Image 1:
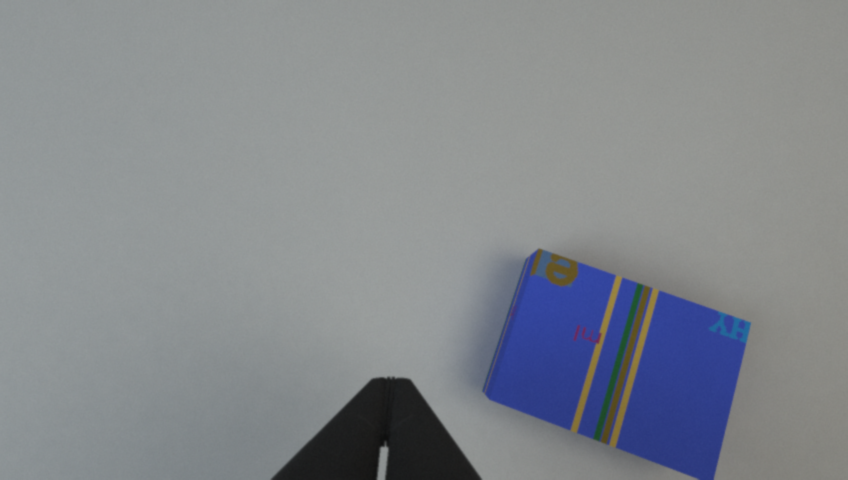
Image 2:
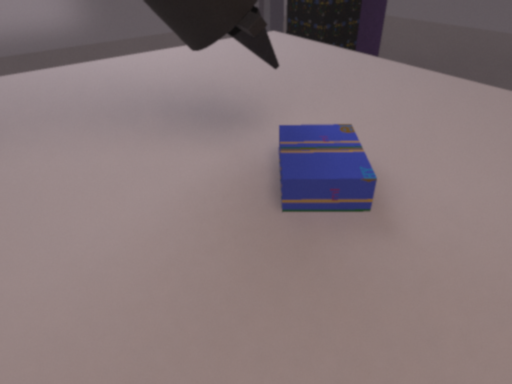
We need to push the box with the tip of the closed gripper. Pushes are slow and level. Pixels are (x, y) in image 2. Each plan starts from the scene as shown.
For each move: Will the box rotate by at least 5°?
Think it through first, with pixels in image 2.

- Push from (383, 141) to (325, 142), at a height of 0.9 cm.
Center of mass: (320, 163)
Looking along the push, its line passes 3.3 cm right of the center of mass.
Pushing on the right turns it counterclockwise.
Answer: Yes.

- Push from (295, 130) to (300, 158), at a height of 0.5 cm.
Center of mass: (320, 163)
Looking along the push, its line passes 1.1 cm right of the center of mass.
Pushing on the right turns it counterclockwise.
Answer: Yes.

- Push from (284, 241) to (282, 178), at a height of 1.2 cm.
Center of mass: (320, 163)
Looking along the push, its line passes 2.4 cm left of the center of mass.
Pushing on the left turns it clockwise.
Answer: Yes.
